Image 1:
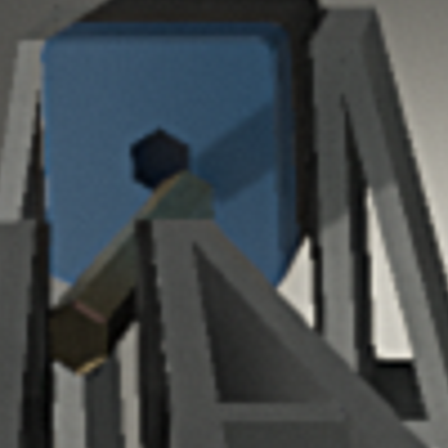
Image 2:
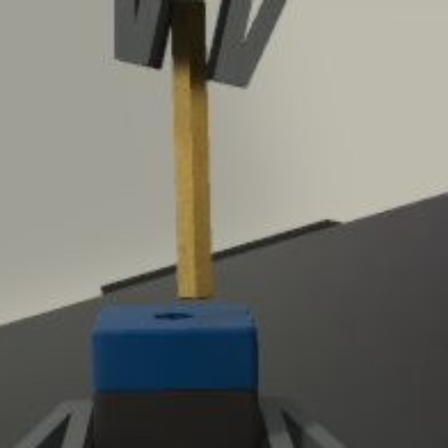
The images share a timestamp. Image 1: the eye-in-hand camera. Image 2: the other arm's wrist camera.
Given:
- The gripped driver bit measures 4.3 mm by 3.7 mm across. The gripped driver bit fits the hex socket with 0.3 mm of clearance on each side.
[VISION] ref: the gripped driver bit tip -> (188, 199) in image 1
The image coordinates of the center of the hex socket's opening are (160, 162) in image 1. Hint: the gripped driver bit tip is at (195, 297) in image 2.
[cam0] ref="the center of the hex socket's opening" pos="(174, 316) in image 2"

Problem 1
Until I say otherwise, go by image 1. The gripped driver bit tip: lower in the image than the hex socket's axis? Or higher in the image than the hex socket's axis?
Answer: lower
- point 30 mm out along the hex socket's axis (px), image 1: (56, 278)
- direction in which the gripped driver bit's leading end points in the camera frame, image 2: [0.03, 1.00, 0.02]
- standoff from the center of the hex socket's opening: 2.3 mm
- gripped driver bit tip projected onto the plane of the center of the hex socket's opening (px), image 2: (195, 318)
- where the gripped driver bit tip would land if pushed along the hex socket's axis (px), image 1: (194, 191)
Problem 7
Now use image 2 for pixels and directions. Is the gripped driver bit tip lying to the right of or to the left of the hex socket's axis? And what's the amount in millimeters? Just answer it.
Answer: 2.4 mm right
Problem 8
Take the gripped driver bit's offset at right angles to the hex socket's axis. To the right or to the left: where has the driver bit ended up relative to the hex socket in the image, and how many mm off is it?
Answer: To the right, 2.4 mm
